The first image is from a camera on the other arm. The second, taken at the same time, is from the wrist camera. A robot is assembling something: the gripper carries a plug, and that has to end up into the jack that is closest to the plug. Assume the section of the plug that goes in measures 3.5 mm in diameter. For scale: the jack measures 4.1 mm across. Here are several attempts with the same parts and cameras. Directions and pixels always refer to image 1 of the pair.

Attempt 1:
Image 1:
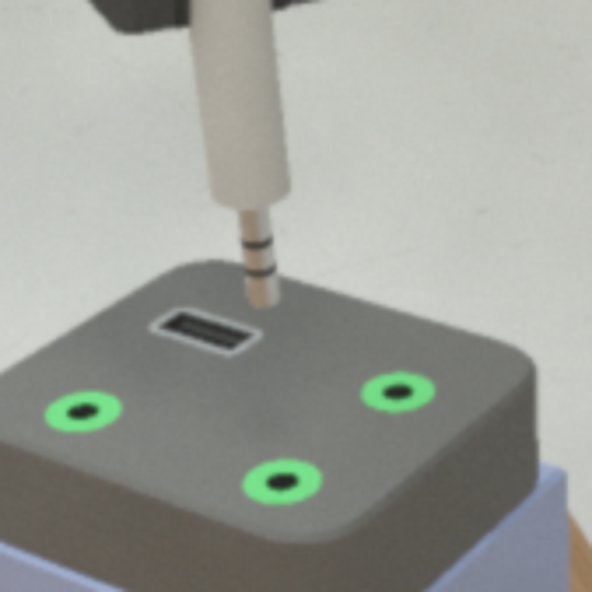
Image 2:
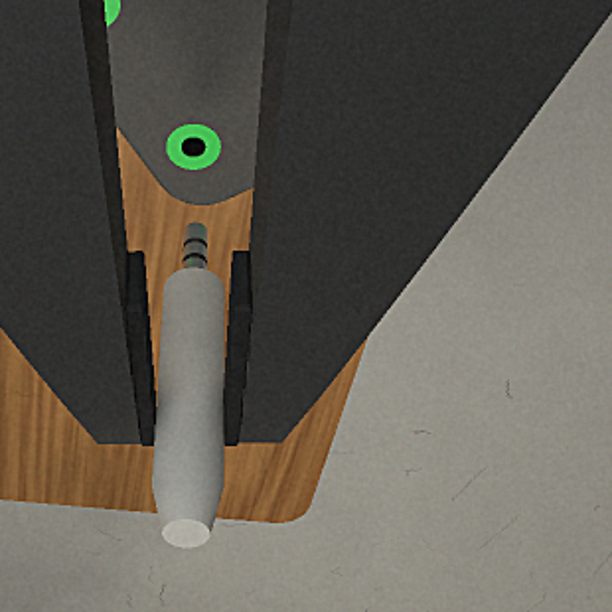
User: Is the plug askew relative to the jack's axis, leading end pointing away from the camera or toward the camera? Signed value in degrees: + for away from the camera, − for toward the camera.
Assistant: +2

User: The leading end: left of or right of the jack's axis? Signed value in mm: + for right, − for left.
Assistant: 0

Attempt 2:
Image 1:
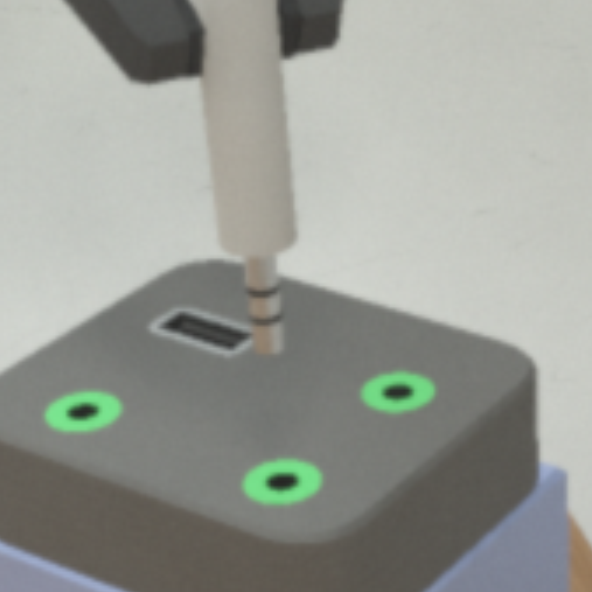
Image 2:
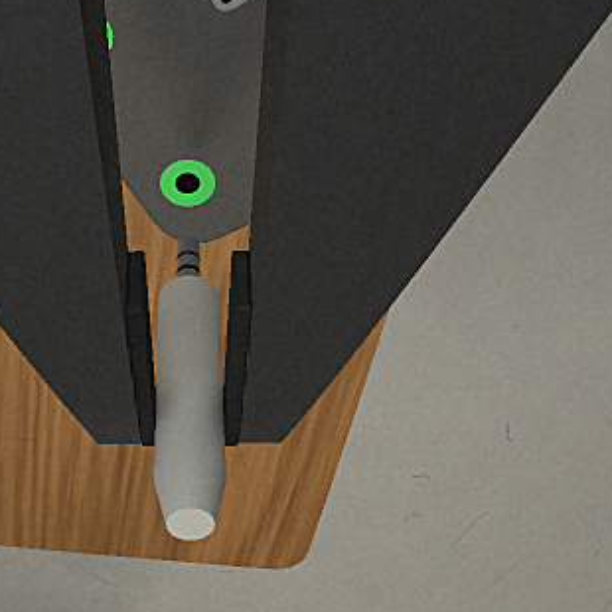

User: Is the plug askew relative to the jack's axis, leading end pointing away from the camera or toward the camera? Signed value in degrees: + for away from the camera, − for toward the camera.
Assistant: 0

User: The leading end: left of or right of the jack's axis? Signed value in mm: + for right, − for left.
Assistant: 0
